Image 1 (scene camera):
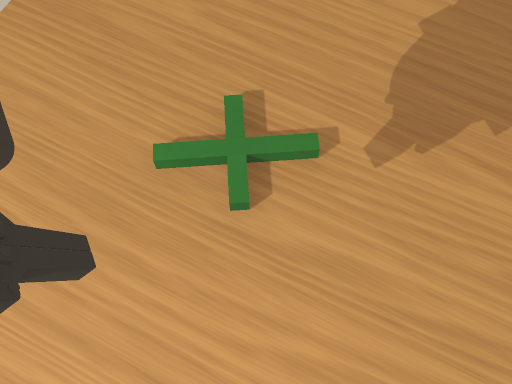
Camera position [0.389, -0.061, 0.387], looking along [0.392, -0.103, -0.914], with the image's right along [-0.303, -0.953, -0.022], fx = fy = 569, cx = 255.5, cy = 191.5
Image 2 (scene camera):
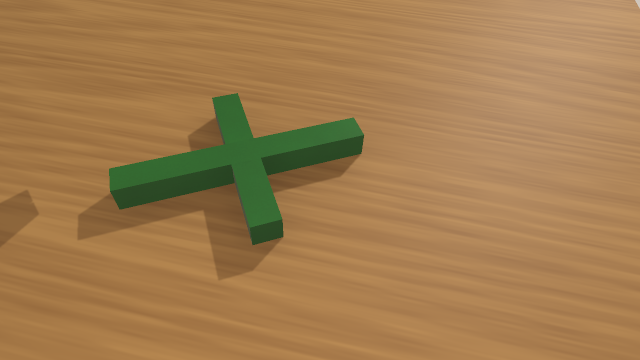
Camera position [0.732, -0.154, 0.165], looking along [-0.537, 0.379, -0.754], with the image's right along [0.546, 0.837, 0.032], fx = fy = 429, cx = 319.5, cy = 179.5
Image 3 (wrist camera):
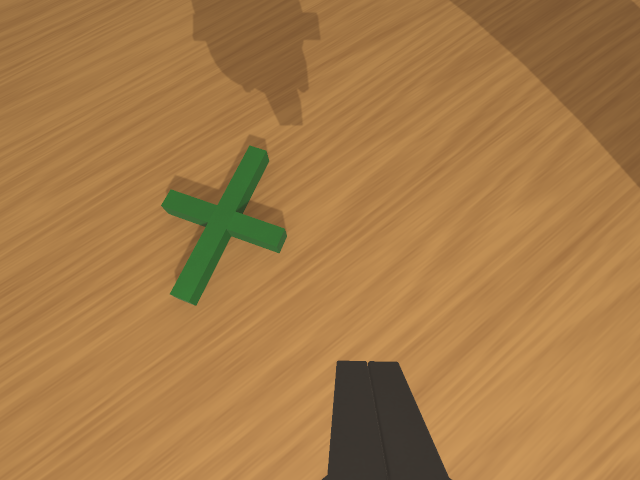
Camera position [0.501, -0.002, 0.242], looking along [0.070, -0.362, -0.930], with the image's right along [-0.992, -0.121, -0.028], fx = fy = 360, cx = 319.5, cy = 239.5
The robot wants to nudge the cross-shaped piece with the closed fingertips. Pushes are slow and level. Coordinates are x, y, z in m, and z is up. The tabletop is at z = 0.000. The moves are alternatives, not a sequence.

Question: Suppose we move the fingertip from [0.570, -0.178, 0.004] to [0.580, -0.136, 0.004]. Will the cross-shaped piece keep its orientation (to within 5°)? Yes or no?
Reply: Yes

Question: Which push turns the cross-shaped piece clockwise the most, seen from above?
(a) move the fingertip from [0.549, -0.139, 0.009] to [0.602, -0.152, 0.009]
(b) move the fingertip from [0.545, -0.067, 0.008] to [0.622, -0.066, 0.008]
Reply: (b)

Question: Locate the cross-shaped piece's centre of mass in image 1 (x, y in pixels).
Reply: [236, 150]

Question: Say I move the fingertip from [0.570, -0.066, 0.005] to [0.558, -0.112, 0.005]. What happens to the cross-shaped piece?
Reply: It slides, and turns counterclockwise by about 30° (seen from above).

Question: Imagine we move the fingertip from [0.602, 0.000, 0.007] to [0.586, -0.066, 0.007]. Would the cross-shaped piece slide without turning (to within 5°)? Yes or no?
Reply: Yes

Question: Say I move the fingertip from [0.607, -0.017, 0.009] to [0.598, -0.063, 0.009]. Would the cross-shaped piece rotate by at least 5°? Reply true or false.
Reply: false
